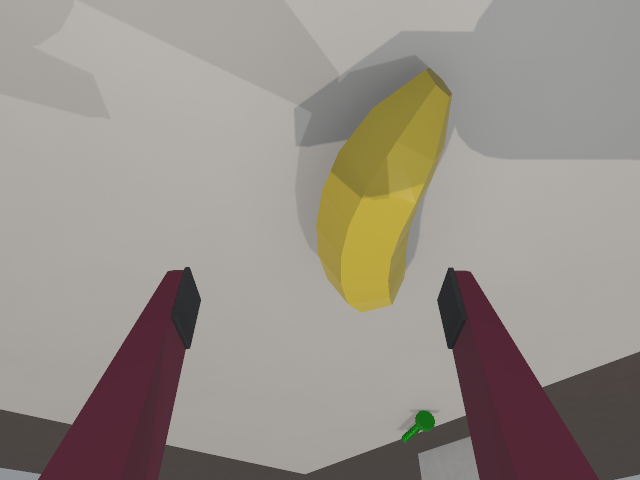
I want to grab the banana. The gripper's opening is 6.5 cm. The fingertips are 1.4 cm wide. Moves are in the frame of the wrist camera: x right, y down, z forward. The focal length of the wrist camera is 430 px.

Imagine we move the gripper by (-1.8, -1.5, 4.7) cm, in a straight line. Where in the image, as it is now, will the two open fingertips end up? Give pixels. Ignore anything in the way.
(185, 231) and (359, 231)

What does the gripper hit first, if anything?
The banana

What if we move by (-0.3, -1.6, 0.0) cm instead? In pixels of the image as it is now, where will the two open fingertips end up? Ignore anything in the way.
(185, 223) and (431, 223)

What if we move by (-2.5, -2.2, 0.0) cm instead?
(101, 199) and (347, 200)

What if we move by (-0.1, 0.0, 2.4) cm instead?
(213, 275) and (417, 275)

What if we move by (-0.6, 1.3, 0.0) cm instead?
(175, 334) and (421, 334)
